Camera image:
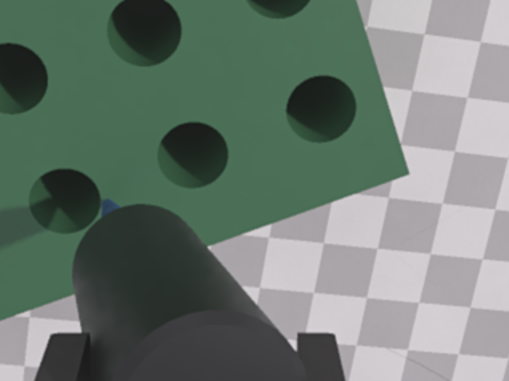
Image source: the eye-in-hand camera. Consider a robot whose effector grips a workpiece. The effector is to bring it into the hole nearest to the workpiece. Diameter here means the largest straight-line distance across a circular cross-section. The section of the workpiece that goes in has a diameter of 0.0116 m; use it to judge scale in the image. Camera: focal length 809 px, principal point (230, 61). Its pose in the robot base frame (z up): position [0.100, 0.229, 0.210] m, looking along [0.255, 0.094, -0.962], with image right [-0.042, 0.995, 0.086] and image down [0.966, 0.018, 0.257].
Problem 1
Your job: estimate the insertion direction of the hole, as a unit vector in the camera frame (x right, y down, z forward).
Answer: [-0.09, -0.26, 0.96]
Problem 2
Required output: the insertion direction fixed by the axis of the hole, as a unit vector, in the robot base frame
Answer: [0.00, 0.00, -1.00]
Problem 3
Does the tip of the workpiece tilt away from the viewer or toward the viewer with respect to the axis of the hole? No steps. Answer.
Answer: Away
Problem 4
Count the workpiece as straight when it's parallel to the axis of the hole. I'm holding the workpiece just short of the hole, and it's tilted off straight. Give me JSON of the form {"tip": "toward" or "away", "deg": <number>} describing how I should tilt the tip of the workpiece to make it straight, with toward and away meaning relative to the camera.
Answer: {"tip": "toward", "deg": 15}
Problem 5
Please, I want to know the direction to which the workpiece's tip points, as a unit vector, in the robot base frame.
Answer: [0.23, -0.15, -0.96]
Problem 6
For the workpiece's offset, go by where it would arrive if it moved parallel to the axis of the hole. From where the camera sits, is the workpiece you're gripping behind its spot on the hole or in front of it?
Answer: In front
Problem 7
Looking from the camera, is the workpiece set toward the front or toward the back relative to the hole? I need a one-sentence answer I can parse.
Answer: It is set toward the front.
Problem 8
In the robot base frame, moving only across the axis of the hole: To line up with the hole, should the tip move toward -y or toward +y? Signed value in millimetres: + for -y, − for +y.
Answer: 9.1
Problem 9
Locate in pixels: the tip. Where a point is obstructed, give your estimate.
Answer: (107, 204)
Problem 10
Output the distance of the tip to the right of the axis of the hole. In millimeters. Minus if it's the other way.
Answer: 8.8
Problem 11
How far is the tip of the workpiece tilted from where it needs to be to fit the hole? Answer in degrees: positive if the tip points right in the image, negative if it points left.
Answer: -6°
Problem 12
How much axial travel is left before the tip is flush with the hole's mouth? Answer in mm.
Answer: 2.5 mm
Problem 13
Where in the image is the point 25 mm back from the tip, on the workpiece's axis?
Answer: (120, 231)
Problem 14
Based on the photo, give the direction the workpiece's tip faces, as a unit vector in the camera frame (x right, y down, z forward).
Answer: [-0.24, -0.03, 0.97]
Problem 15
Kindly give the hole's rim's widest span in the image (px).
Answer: 72
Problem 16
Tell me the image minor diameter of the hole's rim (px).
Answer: 65
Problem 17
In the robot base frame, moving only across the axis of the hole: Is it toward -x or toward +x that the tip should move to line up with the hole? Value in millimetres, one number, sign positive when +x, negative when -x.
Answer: 0.5
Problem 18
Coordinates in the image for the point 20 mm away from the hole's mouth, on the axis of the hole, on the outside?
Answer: (53, 246)
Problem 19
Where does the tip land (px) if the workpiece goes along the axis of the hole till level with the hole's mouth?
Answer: (108, 199)
